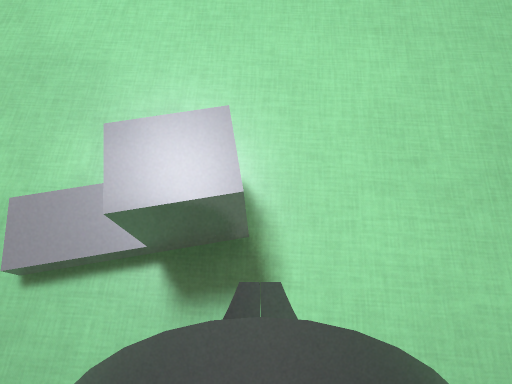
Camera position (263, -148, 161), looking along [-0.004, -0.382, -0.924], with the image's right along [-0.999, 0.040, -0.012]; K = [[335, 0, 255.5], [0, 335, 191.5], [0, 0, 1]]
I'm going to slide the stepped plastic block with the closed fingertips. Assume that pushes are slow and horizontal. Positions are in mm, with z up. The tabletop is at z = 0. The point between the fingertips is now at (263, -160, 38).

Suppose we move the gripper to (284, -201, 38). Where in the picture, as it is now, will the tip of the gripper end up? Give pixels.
(202, 187)

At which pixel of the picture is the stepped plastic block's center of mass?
(160, 198)

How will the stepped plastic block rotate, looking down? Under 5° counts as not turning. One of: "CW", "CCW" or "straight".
CCW

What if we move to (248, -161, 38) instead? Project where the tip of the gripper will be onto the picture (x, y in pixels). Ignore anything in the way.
(299, 288)
